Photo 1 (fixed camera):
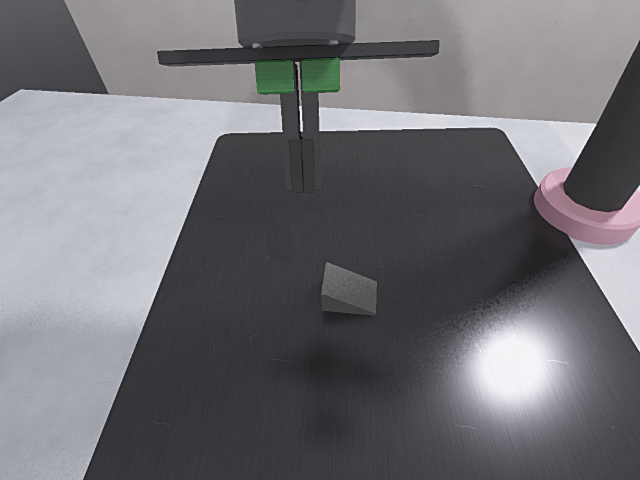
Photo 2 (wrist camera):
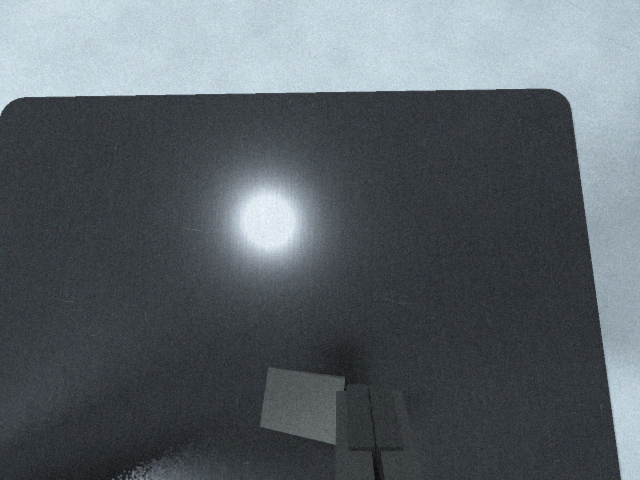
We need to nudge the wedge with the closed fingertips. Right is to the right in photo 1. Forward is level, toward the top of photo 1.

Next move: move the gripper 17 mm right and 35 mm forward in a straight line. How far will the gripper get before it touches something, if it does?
All the way
